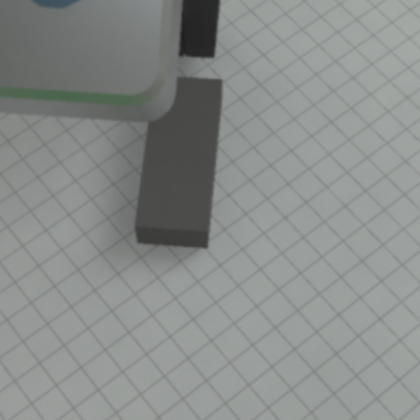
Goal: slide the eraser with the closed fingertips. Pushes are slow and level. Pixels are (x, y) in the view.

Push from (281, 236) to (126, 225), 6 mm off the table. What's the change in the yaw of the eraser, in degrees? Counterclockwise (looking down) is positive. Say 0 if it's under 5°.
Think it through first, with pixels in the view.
In the view, it goes mostly left.
The center of mass is at (180, 159).
The push's line passes below the center of mass.
Pushing left, below the center of mass, turns it clockwise.
Answer: -52
